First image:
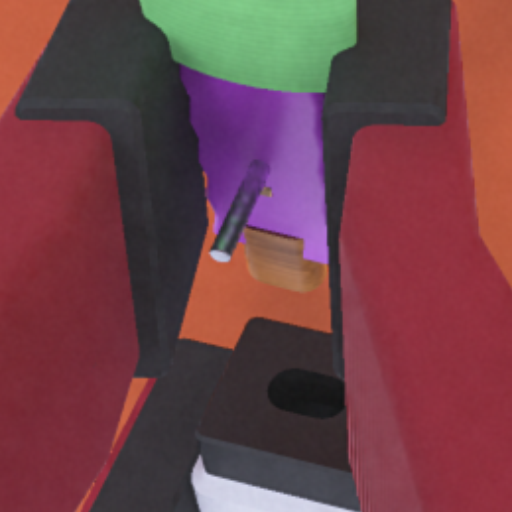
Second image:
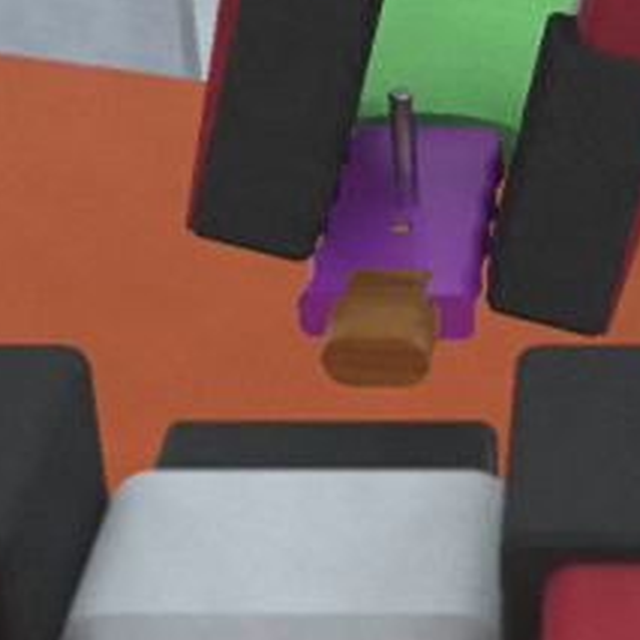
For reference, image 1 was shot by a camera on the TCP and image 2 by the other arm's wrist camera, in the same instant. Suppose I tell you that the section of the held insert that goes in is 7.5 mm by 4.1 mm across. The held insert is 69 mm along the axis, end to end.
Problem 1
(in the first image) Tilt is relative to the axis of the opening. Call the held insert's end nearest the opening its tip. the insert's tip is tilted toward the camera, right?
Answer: no
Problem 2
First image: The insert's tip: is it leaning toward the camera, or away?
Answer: away
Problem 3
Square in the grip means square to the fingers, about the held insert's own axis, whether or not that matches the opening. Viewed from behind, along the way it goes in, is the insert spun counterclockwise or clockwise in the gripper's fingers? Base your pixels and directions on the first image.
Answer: clockwise
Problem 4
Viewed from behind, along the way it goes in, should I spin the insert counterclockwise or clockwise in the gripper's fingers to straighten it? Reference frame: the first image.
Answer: counterclockwise
